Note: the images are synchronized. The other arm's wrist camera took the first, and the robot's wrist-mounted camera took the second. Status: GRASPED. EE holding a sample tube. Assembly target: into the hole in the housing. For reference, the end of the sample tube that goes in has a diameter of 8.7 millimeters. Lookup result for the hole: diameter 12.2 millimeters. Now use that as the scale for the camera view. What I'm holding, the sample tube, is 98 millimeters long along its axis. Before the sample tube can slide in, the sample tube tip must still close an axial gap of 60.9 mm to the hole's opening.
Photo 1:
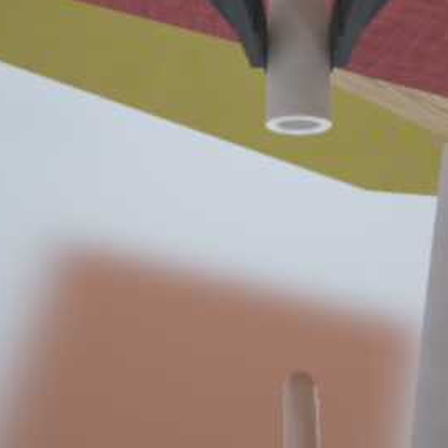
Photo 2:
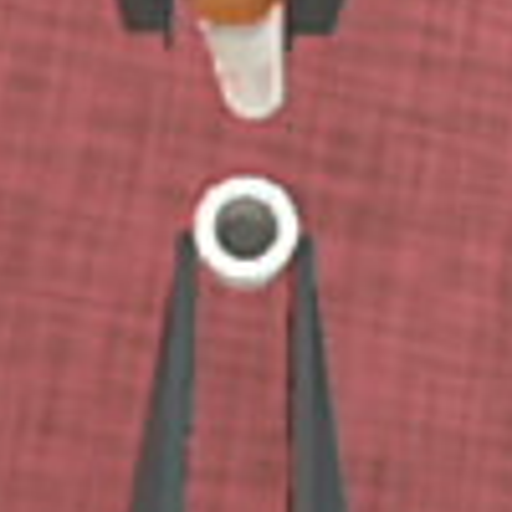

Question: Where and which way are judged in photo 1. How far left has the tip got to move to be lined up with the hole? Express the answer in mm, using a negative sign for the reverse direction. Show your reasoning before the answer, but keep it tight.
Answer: Tip at [299, 370], hole at [298, 126]
Gap along the axis ≈ 60.9 mm
Pushed straight in, it lands at [299, 139]
Its miss has a component of 0.4 px right
Scale that way ≈ 3.43 px/mm
Offset = 0.4 / 3.43 = 0.1 mm
Answer: +0.1
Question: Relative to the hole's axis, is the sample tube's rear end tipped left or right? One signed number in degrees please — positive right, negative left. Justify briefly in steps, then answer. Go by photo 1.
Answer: Tip at [299, 370]
10 mm back along its center line: [300, 416]
If it were straight, that would be at [299, 416]
The difference has a component of 1.7 px right
At about 3.98 px/mm, that's 1.7 / 3.98 = 0.4 mm
Its rear end leans asin(0.4 / 10) = 2° that way, so its tip points left
Answer: +2
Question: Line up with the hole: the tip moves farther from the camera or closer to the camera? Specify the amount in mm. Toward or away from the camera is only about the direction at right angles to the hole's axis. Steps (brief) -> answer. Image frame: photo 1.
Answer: Tip at [299, 370], hole at [298, 126]
Gap along the axis ≈ 60.9 mm
Pushed straight in, it lands at [299, 139]
Its miss has a component of 12.9 px farther from the camera
Scale that way ≈ 0.86 px/mm
Offset = 12.9 / 0.86 = 15.0 mm
Answer: closer, 15.0 mm
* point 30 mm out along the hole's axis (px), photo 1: [298, 240]
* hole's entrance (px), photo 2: [246, 227]
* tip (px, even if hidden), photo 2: [254, 92]
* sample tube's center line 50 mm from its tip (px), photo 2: [243, 35]
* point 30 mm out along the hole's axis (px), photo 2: [248, 212]
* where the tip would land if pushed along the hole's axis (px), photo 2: [247, 146]
